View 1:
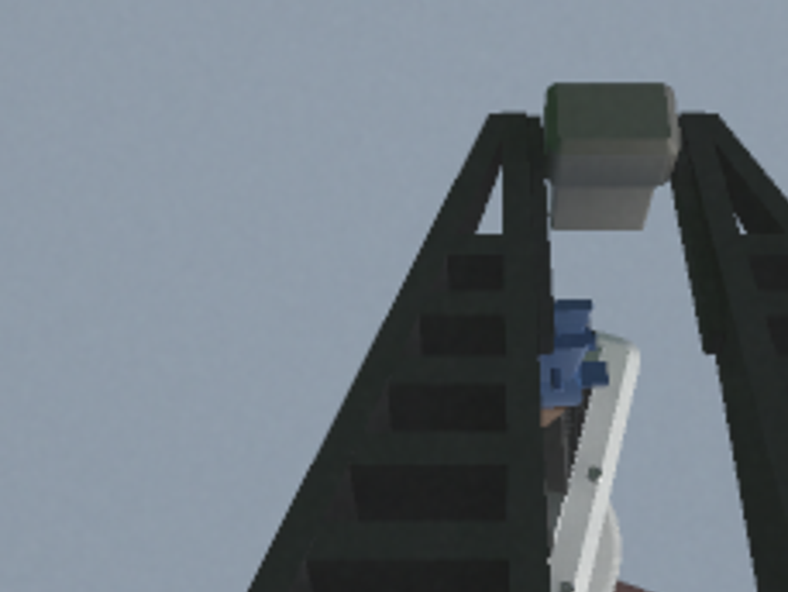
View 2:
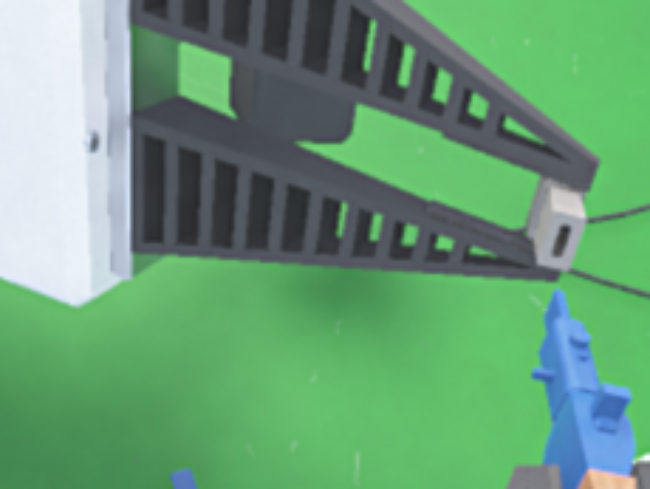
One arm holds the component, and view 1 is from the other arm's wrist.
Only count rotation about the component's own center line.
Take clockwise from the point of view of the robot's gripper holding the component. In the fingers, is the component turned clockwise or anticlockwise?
clockwise

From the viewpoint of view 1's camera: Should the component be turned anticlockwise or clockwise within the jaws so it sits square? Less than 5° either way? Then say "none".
clockwise
